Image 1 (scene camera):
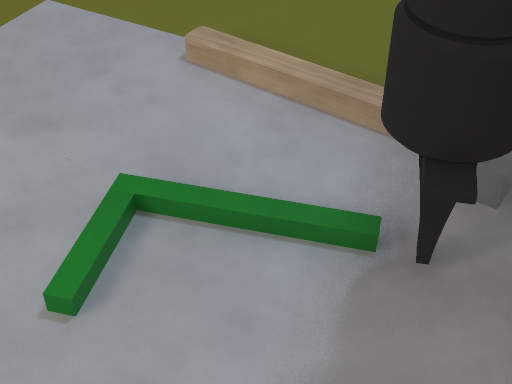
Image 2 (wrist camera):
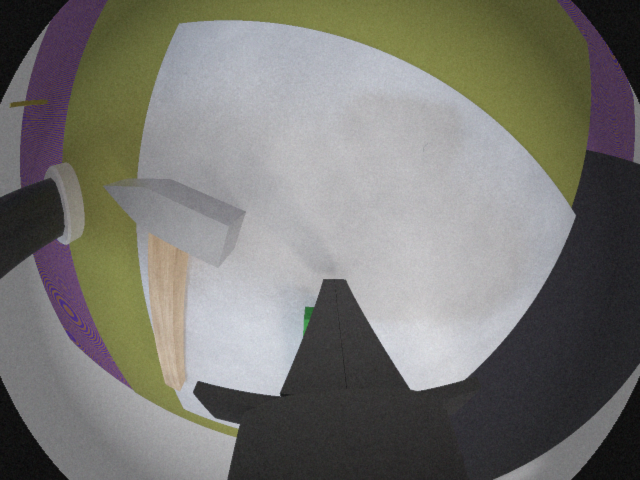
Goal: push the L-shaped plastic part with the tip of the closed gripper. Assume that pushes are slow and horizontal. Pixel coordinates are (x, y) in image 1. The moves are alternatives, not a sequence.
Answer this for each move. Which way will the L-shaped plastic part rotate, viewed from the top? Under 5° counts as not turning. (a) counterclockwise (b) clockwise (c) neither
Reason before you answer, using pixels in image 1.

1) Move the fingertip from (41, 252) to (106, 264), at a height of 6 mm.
Center of mass: (192, 223)
Looking along the push, its line passes 43 mm right of the center of mass.
Pushing on the right turns it counterclockwise.
Answer: a

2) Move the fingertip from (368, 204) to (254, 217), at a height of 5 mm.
Center of mass: (192, 223)
Looking along the push, its line passes 1 mm right of the center of mass.
The fingertip meets that side 66° from head-on, so it slides along it, and the force ends up left of the center of mass.
That turns it clockwise.
Answer: b

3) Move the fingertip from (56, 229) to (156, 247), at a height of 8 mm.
Center of mass: (192, 223)
Looking along the push, its line passes 26 mm right of the center of mass.
Pushing on the right turns it counterclockwise.
Answer: a

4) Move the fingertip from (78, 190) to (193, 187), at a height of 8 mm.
Center of mass: (192, 223)
Looking along the push, its line passes 32 mm left of the center of mass.
Pushing on the left turns it clockwise.
Answer: b

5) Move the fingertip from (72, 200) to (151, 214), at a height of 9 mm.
Center of mass: (192, 223)
Looking along the push, its line passes 1 mm right of the center of mass.
That leaves almost no lever to turn it.
Answer: c

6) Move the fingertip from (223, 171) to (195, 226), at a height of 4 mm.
Center of mass: (192, 223)
Looking along the push, its line passes 1 mm left of the center of mass.
That leaves almost no lever to turn it.
Answer: c
